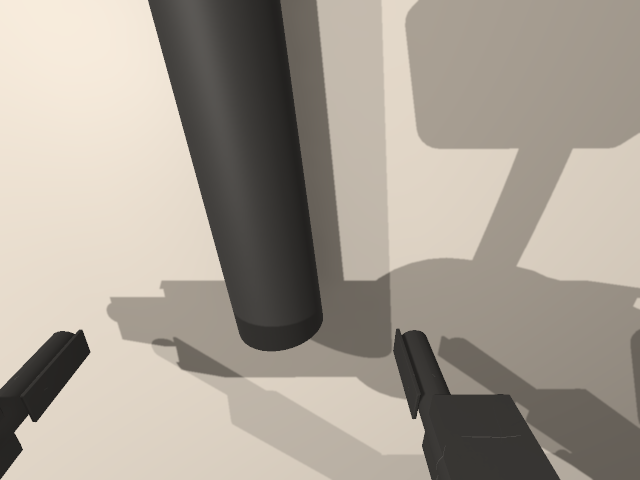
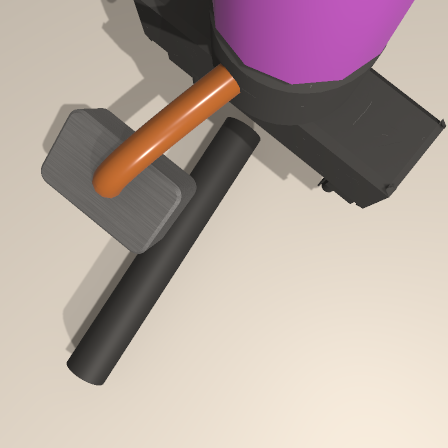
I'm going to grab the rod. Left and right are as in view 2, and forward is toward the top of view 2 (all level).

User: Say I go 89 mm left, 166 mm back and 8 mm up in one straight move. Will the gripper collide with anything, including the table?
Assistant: No
